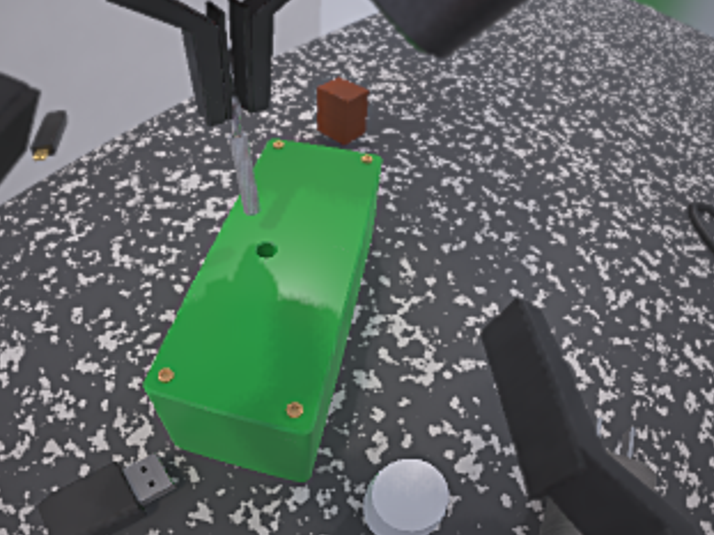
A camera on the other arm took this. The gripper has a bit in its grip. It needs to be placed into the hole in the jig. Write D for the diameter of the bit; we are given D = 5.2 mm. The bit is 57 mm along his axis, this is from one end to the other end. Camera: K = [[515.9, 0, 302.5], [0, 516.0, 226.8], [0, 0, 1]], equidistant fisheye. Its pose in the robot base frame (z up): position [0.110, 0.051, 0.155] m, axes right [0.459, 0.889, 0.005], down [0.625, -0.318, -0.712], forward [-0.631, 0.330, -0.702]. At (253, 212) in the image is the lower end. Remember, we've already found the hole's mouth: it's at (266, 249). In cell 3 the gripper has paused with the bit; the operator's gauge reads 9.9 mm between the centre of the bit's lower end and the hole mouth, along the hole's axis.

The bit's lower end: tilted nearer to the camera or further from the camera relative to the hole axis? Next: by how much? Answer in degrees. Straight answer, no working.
14 deg nearer
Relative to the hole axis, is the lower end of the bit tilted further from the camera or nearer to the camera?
Nearer
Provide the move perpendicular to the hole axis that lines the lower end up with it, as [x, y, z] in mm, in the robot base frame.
[7.0, 0.7, 0.0]
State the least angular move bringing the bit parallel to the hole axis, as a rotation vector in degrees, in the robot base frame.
[-1, 16, 0]
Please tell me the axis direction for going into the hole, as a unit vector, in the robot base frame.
[0.00, 0.00, -1.00]
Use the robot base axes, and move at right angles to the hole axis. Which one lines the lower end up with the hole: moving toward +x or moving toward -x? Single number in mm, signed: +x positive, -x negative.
7
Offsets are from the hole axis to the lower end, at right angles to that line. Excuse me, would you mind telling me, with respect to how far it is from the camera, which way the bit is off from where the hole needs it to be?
Too far from the camera
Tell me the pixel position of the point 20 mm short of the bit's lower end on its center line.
(240, 151)
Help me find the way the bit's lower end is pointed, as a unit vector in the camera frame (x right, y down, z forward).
[0.13, 0.85, 0.51]
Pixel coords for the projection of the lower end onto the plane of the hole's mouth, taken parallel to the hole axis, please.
(254, 235)
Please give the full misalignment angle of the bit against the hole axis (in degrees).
16
